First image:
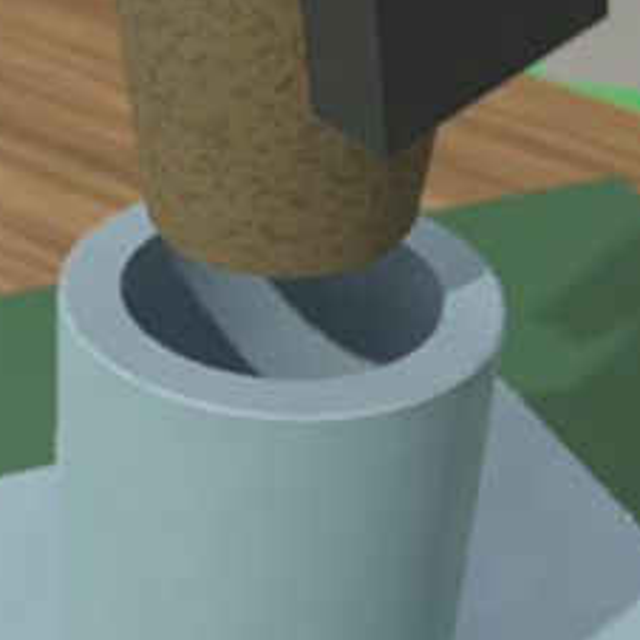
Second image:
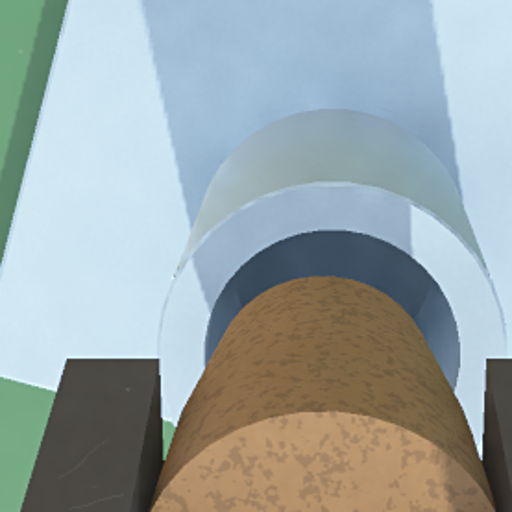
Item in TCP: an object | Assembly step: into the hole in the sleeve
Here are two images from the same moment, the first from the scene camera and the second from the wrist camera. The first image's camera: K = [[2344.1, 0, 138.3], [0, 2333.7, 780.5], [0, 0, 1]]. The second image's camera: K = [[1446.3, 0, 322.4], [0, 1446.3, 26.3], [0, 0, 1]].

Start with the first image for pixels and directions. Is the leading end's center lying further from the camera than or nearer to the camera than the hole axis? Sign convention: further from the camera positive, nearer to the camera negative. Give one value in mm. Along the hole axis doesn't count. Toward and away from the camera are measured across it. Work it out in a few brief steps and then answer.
The first image: leading end at [282, 201], hole at [282, 289]
The second image: leading end at [322, 381], hole at [332, 355]
Let g be the gap along the axis, d the offset away from the first image's camera, and s the offset to the right in the first image
s ≈ -0.7 mm
In the first image it looks 7.4 mm out along the axis: 0.86 g + 0.52 d = 7.4
In the second image it looks 2.7 mm out along the axis: 0.33 g - 0.65 d - 0.69 s = 2.7
Solving: g = 8.2 mm, d = 0.7 mm
=> 0.7
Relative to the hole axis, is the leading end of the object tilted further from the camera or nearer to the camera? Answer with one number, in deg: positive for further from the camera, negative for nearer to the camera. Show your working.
Leading end at [282, 201]
10 mm back along its center line: [285, 94]
If it were straight, that would be at [290, 91]
The difference has a component of 2.6 px nearer to the camera
At about 5.67 px/mm, that's 2.6 / 5.67 = 0.5 mm
Its rear end leans asin(0.5 / 10) = 3° that way, so its leading end points further from the camera
=> 3
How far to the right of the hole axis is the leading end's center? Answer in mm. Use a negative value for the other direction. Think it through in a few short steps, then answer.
Leading end at [282, 201], hole at [282, 289]
Gap along the axis ≈ 8.2 mm
Pushed straight in, it lands at [275, 285]
Its miss has a component of 7.6 px to the left
Scale that way ≈ 11.48 px/mm
Offset = 7.6 / 11.48 = 0.7 mm
=> -0.7
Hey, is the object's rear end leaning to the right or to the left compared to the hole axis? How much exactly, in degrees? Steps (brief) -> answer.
Leading end at [282, 201]
10 mm back along its center line: [285, 94]
If it were straight, that would be at [290, 91]
The difference has a component of 4.7 px to the left
At about 12.21 px/mm, that's 4.7 / 12.21 = 0.4 mm
Its rear end leans asin(0.4 / 10) = 2° that way, so its leading end points to the right
=> 2° left
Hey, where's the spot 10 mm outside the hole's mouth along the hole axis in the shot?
[291, 186]
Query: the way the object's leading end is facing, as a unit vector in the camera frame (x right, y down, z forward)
[0.01, 0.70, 0.71]
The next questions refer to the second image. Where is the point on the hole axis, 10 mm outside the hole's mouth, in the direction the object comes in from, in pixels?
[332, 387]
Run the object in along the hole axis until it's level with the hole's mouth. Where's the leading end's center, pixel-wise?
[323, 355]
